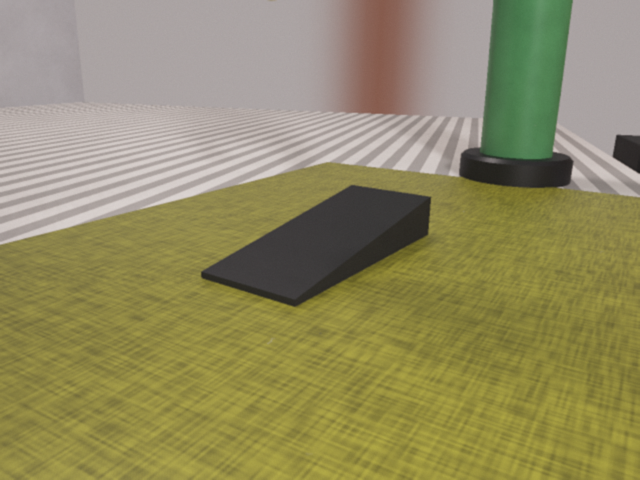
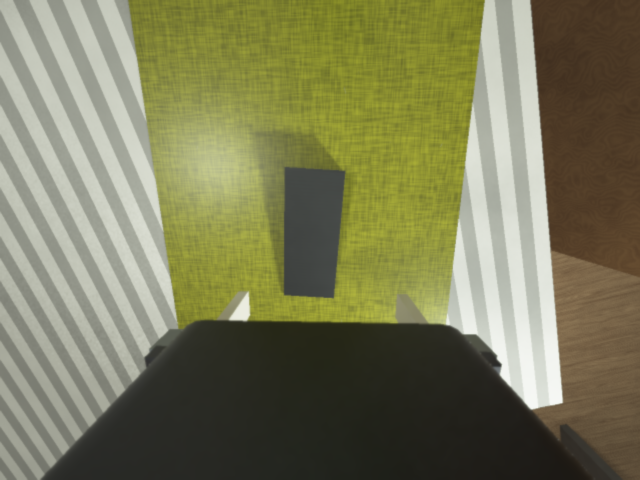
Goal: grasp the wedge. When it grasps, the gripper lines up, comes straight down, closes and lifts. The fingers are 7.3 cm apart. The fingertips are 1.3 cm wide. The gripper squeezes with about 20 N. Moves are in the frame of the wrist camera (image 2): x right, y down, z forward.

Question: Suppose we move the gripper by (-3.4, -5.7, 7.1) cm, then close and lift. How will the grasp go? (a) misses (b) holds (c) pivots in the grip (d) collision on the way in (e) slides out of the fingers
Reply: a

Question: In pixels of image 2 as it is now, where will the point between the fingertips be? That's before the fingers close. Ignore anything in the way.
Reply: (278, 208)

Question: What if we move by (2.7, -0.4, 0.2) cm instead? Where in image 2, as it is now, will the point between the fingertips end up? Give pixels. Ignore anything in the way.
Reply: (374, 294)

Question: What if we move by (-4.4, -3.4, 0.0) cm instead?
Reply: (235, 234)
